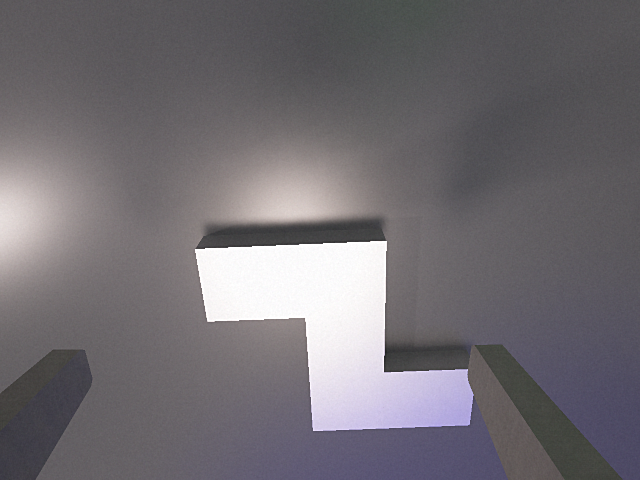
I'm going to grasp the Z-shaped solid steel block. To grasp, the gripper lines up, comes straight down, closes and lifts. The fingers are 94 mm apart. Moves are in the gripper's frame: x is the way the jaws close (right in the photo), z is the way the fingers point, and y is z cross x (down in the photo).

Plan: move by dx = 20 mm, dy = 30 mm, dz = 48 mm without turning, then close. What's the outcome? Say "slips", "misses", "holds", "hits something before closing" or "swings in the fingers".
holds
